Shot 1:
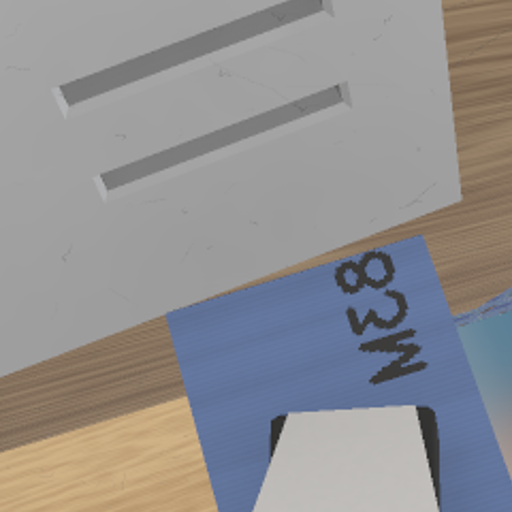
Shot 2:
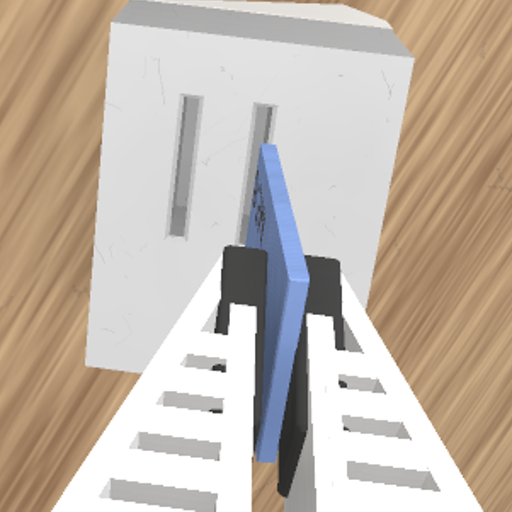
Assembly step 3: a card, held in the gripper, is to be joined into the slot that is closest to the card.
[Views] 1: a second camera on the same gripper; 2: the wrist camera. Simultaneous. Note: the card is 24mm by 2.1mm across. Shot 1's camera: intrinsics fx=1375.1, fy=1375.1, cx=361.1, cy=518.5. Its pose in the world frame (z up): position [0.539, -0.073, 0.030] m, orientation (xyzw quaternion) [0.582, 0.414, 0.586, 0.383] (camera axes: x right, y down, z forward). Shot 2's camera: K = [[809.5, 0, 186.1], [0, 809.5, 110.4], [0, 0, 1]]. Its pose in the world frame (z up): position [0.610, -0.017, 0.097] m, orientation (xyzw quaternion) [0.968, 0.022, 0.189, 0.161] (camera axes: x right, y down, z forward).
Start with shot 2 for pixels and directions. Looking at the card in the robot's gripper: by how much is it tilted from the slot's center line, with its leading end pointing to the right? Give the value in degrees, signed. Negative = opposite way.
-4
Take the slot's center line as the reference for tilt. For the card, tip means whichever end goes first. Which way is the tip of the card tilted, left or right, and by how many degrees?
Left, 4 degrees
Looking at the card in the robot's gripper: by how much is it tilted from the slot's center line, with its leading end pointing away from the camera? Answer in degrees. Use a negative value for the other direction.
-5
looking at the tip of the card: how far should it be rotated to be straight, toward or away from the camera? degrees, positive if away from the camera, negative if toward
+5°
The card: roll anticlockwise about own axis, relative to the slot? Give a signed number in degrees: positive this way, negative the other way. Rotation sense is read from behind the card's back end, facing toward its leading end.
0
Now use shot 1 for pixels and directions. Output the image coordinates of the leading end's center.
[295, 278]
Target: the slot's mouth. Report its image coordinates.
[224, 142]
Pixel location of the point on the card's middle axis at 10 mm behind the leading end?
[324, 372]
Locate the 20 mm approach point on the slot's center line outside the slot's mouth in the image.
[291, 300]
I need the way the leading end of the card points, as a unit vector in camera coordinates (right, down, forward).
[-0.28, -0.89, 0.37]
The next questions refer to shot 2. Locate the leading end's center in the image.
[256, 220]
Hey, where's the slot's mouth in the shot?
[255, 179]
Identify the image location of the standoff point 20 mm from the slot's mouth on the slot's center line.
[255, 233]
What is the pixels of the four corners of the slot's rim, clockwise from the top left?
[257, 107], [272, 108], [253, 247], [238, 245]
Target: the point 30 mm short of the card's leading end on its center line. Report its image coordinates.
[279, 363]
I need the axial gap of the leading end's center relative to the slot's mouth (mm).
17.9 mm
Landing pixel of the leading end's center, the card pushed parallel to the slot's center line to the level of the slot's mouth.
[255, 173]
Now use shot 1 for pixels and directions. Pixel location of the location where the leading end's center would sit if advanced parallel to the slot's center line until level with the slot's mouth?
[235, 138]
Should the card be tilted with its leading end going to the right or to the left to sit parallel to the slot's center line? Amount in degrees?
left, 5°
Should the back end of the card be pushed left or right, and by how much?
Right, 5°
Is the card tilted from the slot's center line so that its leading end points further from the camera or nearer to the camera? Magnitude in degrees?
nearer, 5°
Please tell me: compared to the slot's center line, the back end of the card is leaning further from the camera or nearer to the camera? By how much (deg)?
further, 5°
